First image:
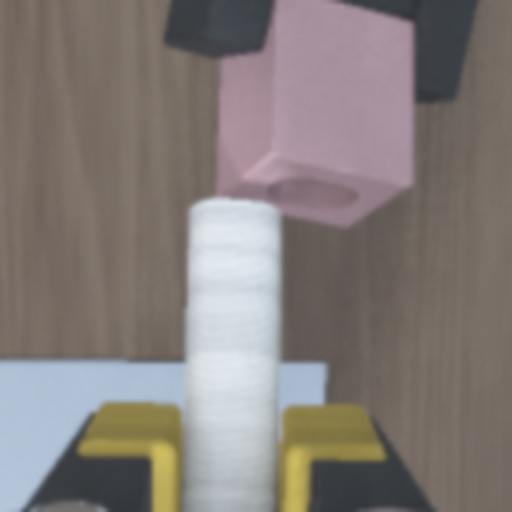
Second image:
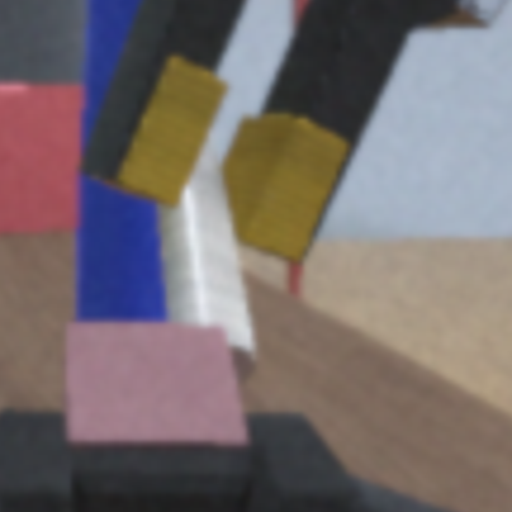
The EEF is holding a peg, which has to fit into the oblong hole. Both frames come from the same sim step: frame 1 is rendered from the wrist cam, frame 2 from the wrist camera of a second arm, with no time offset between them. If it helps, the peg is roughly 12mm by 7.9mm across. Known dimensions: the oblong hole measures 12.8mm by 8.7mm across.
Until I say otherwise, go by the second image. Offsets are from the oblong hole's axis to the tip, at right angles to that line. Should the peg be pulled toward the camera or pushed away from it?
pulled
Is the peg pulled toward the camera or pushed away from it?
pushed
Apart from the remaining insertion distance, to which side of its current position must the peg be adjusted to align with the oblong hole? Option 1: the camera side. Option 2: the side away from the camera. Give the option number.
1
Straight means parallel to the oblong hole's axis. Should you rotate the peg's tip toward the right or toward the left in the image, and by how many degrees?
Toward the right, 2°
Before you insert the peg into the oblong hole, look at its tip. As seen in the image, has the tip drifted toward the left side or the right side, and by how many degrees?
The left side, 2 degrees
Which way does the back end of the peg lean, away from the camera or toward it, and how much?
Toward the camera, 4 degrees.
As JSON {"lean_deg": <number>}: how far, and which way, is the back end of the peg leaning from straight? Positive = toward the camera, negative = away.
{"lean_deg": 4}
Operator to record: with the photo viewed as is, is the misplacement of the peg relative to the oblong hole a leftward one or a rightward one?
Rightward
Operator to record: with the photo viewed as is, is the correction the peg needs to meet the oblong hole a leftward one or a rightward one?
Leftward
